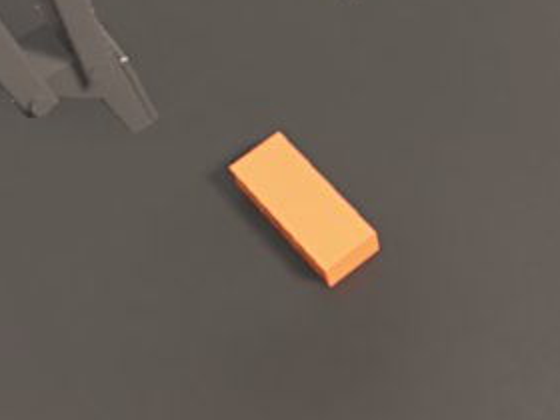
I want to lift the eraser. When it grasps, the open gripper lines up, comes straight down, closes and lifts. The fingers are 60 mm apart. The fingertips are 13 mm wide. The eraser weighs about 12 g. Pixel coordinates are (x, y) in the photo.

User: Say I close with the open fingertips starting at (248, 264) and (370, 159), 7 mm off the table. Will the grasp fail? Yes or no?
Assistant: No
